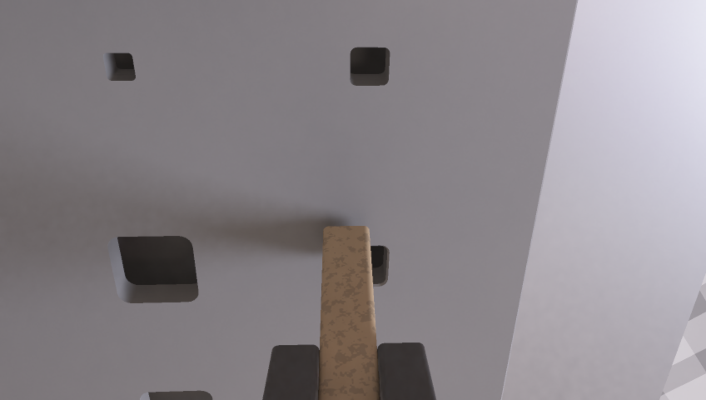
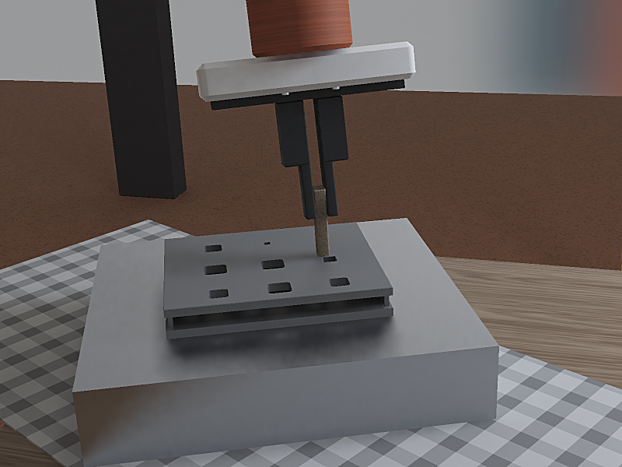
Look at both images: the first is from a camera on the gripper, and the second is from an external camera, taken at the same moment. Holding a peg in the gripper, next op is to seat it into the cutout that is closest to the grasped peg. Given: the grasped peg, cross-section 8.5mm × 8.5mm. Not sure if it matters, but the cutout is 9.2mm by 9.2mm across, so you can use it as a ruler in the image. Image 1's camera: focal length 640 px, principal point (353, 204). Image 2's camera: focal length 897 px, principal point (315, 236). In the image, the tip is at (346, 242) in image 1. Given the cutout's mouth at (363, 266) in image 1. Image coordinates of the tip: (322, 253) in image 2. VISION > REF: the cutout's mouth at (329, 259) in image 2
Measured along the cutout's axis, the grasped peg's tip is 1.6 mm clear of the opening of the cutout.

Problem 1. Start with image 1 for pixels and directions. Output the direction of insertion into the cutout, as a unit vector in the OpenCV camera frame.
[-0.06, -0.51, 0.86]

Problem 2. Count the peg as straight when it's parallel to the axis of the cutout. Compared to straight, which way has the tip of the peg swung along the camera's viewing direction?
Toward the camera

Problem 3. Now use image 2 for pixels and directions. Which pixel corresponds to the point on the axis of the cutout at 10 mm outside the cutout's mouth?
(328, 245)

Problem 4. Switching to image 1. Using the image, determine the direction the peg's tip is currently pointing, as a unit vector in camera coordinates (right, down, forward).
[-0.02, -0.57, 0.82]

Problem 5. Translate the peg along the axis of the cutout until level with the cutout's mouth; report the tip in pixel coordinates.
(346, 237)

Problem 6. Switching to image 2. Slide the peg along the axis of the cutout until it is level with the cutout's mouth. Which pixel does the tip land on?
(322, 255)

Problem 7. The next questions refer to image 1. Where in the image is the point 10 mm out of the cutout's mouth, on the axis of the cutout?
(367, 298)

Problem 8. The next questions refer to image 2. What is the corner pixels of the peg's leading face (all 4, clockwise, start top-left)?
(316, 252), (326, 250), (328, 255), (318, 256)

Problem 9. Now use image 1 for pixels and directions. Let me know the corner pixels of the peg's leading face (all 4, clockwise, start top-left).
(326, 226), (366, 226), (366, 257), (327, 257)

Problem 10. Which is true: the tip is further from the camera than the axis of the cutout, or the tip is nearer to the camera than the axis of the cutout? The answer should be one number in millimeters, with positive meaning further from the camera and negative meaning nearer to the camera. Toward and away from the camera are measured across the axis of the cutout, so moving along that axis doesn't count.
-7

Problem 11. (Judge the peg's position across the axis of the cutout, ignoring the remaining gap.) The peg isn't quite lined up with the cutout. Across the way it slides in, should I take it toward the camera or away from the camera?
away

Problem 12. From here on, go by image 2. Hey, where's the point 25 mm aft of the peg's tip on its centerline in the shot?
(320, 222)

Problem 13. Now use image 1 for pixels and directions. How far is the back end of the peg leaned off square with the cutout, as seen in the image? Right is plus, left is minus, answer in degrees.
-3°
